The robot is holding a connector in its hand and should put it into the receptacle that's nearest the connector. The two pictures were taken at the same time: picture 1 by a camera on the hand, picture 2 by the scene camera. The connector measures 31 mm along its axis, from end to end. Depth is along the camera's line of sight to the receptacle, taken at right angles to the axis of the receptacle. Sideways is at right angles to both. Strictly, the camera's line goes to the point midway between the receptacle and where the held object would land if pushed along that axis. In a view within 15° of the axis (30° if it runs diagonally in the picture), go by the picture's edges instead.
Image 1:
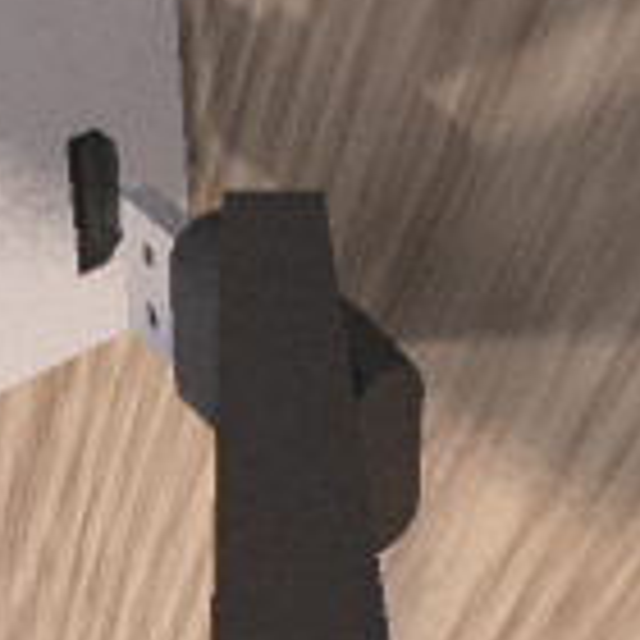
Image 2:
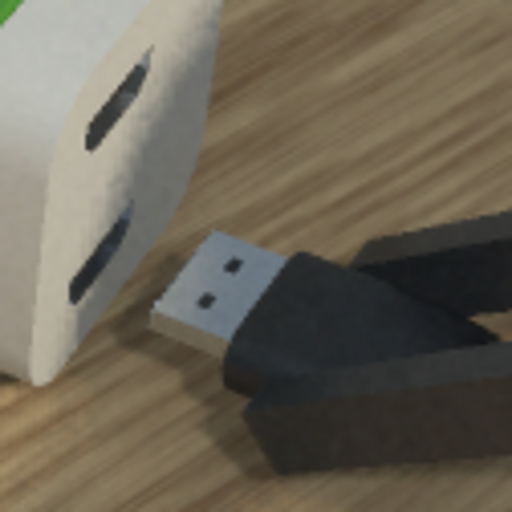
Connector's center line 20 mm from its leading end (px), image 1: [289, 378]
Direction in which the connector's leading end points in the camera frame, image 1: [-0.57, -0.37, 0.74]
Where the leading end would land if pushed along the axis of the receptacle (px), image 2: [99, 252]
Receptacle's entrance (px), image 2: [100, 258]
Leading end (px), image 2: [179, 284]
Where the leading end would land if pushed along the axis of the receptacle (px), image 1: [87, 206]
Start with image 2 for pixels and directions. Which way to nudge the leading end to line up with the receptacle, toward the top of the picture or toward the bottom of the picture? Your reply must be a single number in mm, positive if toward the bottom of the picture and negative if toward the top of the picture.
0.5
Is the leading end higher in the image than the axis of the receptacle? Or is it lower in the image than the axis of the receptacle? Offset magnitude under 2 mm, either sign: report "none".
none
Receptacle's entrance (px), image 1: [96, 199]
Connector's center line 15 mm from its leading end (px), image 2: [315, 338]
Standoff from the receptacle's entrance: 9.0 mm
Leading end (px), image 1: [145, 252]
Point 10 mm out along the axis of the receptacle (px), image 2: [188, 293]
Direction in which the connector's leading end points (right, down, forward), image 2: [-0.86, -0.34, 0.39]
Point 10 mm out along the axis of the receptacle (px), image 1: [160, 249]
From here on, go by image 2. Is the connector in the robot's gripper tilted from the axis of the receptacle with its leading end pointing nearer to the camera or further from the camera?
Further
